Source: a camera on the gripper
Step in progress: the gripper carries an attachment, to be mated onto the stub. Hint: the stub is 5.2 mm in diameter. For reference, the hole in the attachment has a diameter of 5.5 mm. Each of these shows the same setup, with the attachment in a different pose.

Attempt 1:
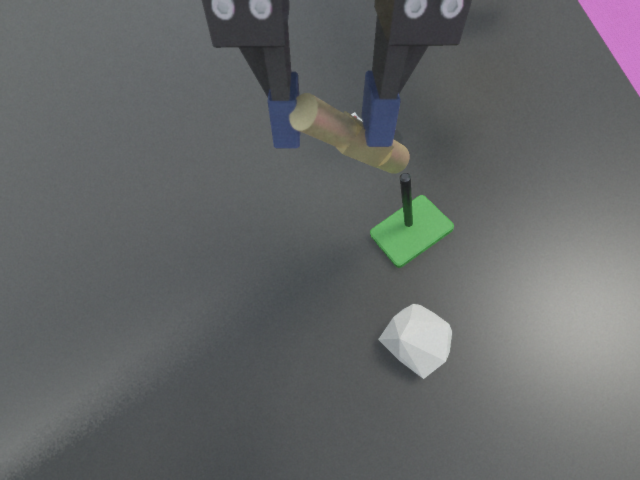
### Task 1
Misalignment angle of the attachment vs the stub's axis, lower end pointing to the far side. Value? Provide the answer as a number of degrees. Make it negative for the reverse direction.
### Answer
22
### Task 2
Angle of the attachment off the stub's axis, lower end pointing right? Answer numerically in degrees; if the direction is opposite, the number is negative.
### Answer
21
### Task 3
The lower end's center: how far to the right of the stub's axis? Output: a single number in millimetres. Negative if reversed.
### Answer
-3.4
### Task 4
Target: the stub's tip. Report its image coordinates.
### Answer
(405, 176)
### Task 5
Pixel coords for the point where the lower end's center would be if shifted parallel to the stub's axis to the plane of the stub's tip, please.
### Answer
(397, 178)
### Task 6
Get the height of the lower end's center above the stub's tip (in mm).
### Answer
14.9 mm

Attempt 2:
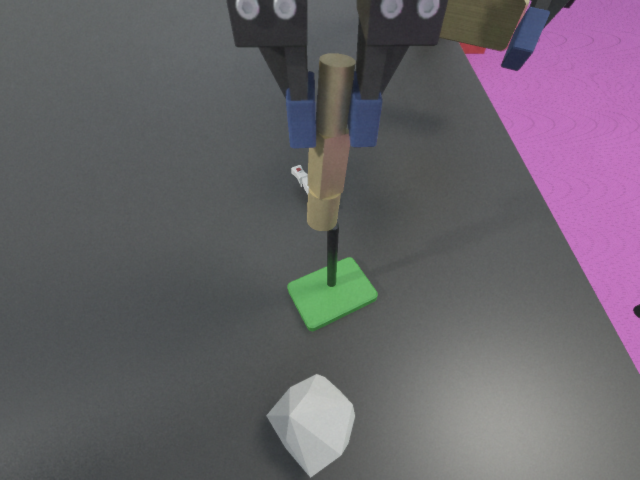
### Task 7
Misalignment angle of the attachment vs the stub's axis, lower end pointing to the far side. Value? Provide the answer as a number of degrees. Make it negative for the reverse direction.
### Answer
-3
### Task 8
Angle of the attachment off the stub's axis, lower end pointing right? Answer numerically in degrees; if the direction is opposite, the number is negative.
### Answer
-4
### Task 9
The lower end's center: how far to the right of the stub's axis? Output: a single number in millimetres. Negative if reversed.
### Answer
-5.0
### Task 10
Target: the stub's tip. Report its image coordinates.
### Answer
(333, 223)
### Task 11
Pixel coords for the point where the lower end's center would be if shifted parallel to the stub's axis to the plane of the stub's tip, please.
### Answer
(321, 224)
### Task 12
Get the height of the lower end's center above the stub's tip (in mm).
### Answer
2.1 mm

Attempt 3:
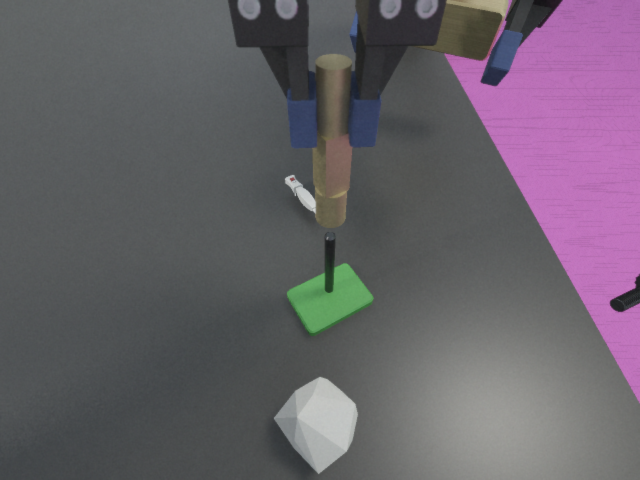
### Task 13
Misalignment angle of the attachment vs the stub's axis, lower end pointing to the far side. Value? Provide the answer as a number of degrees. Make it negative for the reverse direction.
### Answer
0
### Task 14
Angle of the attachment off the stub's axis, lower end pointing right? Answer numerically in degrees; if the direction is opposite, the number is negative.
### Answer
0
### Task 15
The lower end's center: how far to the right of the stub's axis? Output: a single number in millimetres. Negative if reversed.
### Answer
0.0
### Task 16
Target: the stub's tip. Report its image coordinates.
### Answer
(330, 234)
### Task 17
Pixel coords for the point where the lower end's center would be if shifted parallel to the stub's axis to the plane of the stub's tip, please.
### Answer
(330, 234)
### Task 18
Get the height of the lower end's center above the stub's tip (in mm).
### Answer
11.6 mm

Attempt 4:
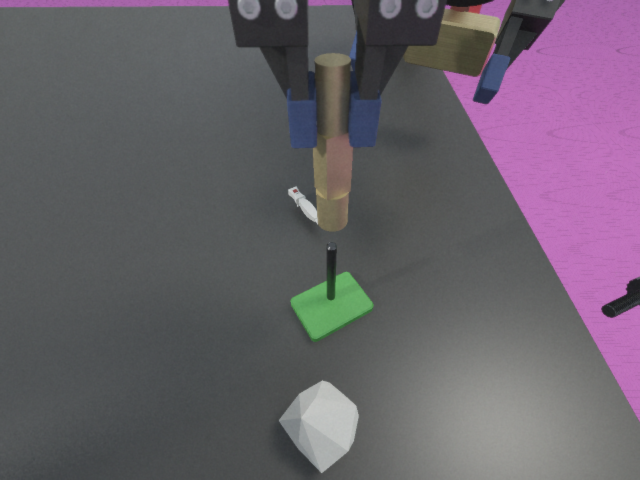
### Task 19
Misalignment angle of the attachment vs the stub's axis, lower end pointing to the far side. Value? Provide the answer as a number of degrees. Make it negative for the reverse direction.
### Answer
-2
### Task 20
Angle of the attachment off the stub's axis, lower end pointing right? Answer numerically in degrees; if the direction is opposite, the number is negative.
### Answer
1
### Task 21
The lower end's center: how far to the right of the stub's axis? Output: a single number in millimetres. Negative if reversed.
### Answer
0.1
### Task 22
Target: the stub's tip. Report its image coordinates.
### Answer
(331, 244)
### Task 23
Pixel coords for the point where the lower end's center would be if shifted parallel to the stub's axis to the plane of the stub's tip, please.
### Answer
(331, 252)
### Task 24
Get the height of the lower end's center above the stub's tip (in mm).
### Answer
21.4 mm

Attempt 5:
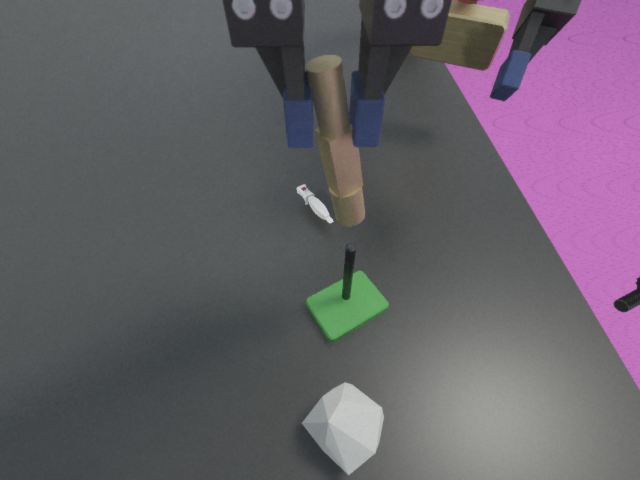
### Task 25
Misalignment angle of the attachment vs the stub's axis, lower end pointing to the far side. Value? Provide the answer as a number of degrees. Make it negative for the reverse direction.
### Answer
2
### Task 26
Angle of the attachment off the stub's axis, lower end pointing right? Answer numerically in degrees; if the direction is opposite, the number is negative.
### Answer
10
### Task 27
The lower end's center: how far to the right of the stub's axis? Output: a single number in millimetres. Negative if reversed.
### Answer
-1.6
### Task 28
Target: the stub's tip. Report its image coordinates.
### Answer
(351, 246)
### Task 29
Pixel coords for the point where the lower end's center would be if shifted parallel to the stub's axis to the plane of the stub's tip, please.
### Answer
(347, 245)
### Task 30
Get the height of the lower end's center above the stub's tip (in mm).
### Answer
21.0 mm
